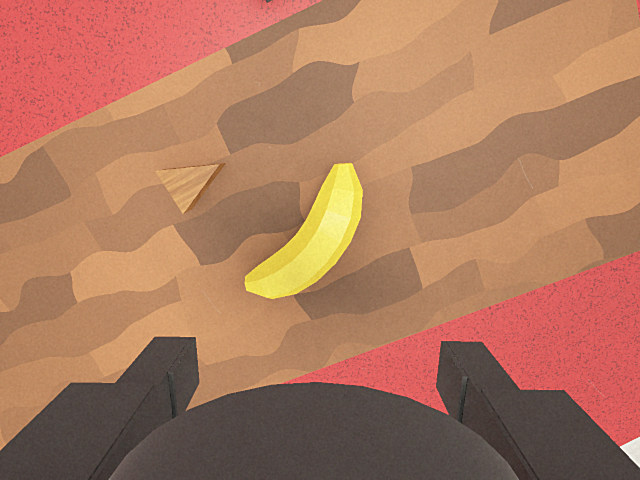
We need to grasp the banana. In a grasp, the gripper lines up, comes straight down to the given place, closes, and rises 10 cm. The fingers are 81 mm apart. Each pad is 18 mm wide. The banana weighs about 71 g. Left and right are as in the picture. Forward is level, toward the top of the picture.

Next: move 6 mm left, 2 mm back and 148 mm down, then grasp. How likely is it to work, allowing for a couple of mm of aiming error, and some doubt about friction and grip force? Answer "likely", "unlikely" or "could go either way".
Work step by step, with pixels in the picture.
Open fingertips: (256, 245) and (366, 247)
Their height above the table: 9 mm
Way in: clear.
The fingers overlap it by 22 mm from their tips.
Width at the pads: 51 mm
Once gripped, the pads press on it head-on.
Weight: about 71 g
Center of mass: (311, 244), 4 mm horizontally from the middle of where it's gripped
The pads can hold that.
Answer: likely

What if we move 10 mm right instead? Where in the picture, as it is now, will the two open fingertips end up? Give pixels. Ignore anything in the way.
(228, 360) and (467, 363)
